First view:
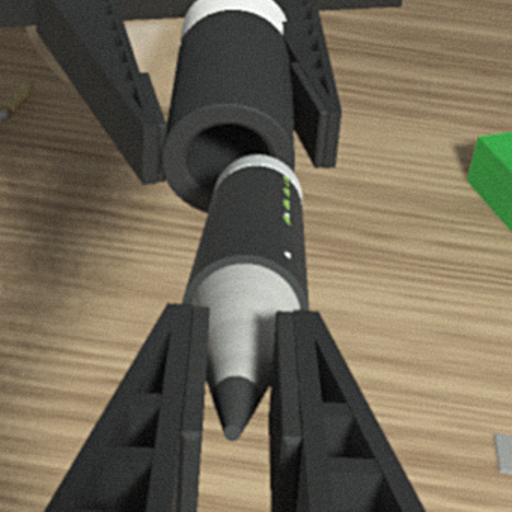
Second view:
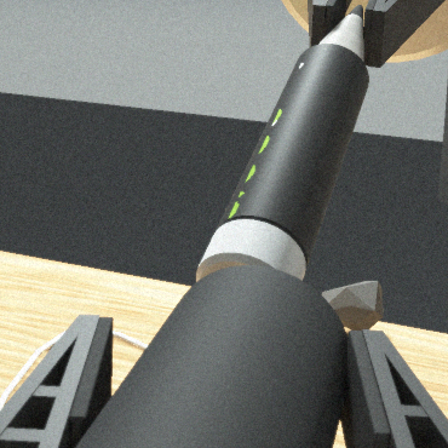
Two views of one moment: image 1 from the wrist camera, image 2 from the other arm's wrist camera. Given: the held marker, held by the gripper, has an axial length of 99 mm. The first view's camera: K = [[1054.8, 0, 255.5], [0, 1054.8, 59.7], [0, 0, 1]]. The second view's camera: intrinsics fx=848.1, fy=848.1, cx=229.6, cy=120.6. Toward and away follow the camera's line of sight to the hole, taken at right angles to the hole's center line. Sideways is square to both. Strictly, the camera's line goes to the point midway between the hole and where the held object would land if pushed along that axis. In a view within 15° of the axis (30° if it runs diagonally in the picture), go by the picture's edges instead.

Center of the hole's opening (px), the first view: (228, 162)
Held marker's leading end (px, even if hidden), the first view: (258, 197)
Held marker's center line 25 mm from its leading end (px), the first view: (254, 232)
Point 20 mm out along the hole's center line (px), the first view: (225, 221)
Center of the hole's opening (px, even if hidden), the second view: (258, 350)
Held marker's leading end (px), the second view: (242, 294)
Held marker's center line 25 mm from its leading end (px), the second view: (282, 195)
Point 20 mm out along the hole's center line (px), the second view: (286, 290)
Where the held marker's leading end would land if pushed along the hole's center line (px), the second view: (219, 335)
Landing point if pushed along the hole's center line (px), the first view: (258, 159)
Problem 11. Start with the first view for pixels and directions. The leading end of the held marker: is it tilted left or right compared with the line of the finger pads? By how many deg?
Right, 3°
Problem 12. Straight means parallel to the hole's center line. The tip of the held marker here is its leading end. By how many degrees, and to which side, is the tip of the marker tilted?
2° to the right
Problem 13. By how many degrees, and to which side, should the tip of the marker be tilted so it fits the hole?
2° to the left
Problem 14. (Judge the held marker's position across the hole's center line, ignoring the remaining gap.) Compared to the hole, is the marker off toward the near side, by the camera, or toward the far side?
Toward the near side, 1 mm.
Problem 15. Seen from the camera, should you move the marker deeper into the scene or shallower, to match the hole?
Deeper
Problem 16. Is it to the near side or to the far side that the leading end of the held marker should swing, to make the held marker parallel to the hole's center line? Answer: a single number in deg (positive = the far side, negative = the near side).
-21
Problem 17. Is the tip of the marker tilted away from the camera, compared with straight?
Yes
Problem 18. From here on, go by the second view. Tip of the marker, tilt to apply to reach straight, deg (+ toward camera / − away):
21°
